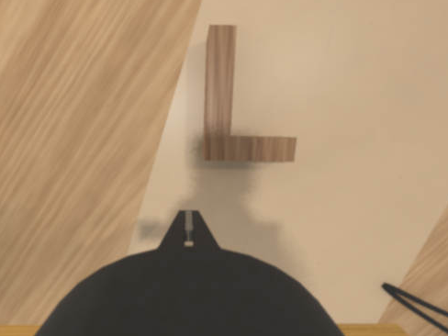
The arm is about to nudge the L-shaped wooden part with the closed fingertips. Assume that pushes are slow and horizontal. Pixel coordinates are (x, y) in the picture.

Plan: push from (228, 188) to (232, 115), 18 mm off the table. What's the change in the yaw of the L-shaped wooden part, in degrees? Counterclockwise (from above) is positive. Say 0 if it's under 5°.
0
